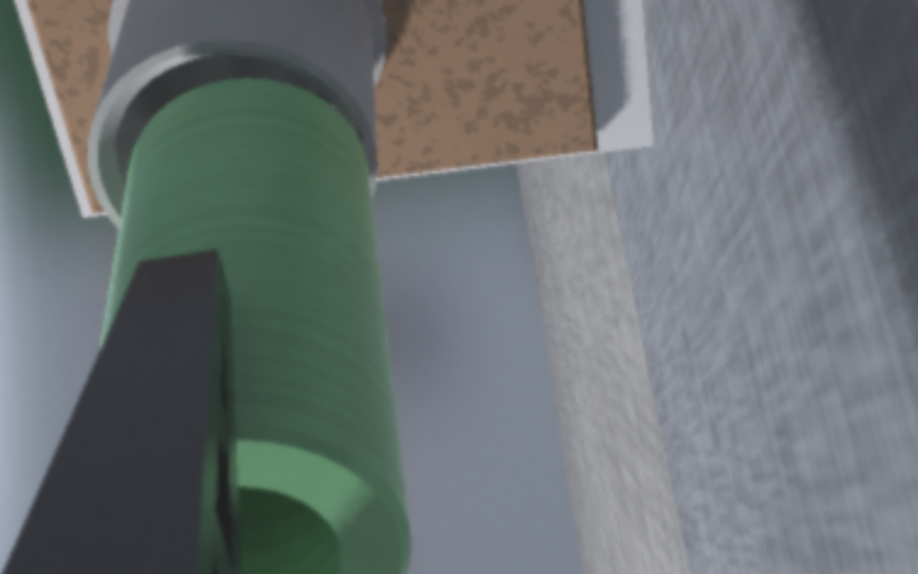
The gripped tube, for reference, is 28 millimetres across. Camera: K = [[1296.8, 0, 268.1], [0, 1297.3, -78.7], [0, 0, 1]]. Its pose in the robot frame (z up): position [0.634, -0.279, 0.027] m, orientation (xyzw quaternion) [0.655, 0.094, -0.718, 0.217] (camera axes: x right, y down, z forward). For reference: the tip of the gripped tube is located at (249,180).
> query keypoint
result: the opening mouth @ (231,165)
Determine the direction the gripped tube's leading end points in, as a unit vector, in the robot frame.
[-1.00, 0.00, 0.05]
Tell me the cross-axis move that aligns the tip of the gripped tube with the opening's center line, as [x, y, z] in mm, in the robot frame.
[0.0, -0.3, 2.4]
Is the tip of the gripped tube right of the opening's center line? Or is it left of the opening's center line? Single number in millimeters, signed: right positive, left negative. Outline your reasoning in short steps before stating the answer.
Leading end at (249,180), opening at (231,165)
Gap along the axis ≈ 3.9 mm
Pushed straight in, it lands at (251,160)
Its miss has a component of 18.6 px right
Scale that way ≈ 8.36 px/mm
Offset = 18.6 / 8.36 = 2.2 mm
So: +2.2
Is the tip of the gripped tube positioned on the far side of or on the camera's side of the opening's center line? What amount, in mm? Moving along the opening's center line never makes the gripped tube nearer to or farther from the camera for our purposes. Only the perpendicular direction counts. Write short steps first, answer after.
Leading end at (249,180), opening at (231,165)
Gap along the axis ≈ 3.9 mm
Pushed straight in, it lands at (251,160)
Its miss has a component of 6.4 px towards the camera
Scale that way ≈ 6.83 px/mm
Offset = 6.4 / 6.83 = 0.9 mm
So: camera's side, 0.9 mm
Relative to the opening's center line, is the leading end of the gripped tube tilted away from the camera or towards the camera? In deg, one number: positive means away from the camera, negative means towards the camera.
+1
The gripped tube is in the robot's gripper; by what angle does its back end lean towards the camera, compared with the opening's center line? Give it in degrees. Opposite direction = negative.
+1
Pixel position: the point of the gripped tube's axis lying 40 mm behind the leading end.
(242,453)
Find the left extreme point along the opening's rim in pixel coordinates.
(113,152)
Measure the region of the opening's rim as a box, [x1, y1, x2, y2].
[114, 63, 350, 258]
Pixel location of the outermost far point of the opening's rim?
(221,258)
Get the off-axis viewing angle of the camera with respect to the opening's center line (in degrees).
37°
